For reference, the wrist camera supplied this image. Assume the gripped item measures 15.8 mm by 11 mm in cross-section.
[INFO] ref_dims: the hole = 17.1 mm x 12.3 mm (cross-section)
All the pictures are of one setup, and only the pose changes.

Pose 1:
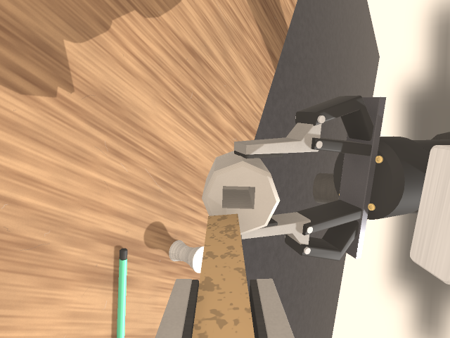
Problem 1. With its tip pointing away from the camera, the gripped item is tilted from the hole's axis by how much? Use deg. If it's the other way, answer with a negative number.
0
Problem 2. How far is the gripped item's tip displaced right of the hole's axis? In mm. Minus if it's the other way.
-8.9
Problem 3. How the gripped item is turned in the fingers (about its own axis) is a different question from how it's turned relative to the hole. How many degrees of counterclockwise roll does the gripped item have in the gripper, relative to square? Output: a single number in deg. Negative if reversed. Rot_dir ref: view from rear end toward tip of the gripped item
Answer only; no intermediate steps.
5
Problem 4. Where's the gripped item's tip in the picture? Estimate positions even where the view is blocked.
(223, 223)
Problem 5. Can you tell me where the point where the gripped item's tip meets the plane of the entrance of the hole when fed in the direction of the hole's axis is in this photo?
(223, 223)

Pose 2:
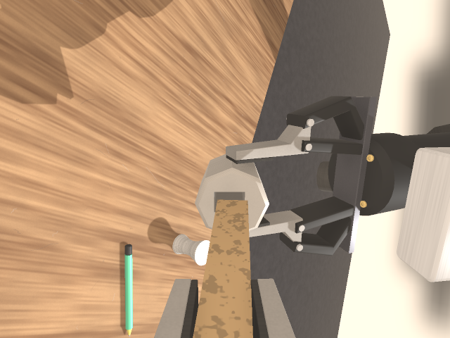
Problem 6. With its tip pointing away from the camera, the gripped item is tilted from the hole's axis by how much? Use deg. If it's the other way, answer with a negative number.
-6
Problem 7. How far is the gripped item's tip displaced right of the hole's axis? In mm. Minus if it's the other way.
1.7
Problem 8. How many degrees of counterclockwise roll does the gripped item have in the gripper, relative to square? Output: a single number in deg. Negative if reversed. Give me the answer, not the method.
0
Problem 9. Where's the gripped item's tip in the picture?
(232, 208)
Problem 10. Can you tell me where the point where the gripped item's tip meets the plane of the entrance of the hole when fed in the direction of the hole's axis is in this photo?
(232, 202)
